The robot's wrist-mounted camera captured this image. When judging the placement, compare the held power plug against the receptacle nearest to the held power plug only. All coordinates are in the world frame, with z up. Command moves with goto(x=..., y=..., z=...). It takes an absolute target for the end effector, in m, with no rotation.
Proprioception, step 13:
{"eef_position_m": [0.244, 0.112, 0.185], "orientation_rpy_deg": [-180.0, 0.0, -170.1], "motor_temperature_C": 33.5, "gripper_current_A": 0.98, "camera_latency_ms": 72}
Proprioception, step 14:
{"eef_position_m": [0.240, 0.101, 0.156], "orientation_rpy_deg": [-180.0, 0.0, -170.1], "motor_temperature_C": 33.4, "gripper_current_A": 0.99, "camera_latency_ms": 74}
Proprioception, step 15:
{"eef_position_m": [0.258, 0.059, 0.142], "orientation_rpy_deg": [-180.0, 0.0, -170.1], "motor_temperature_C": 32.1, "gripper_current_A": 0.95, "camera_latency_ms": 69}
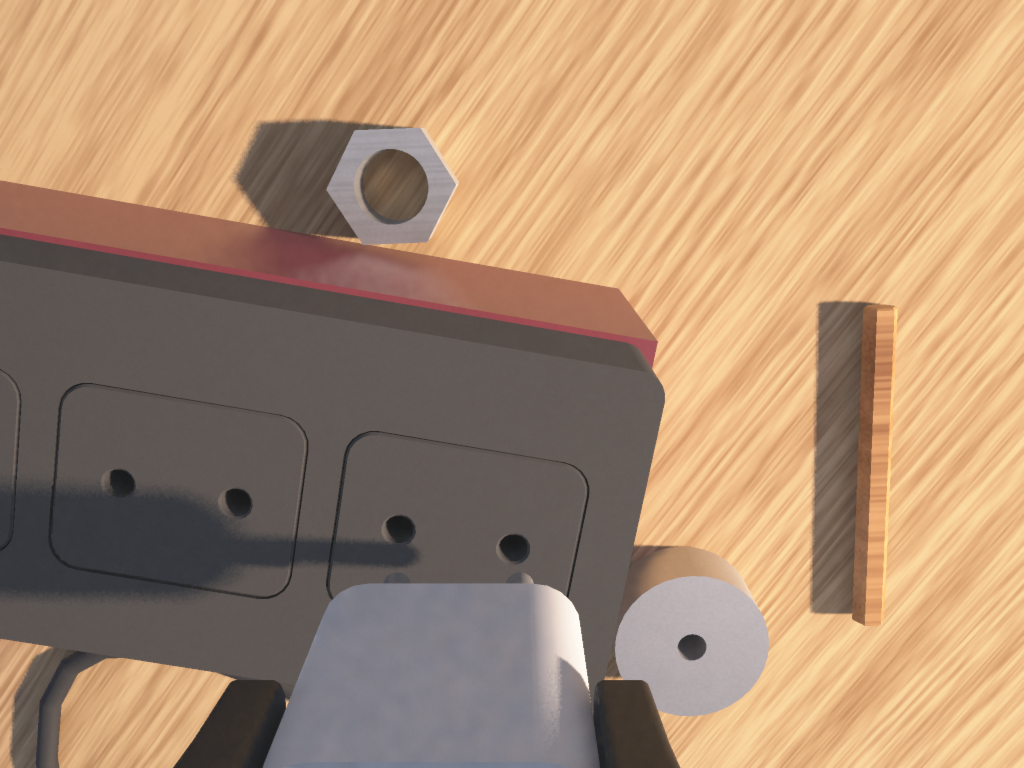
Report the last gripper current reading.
0.95 A
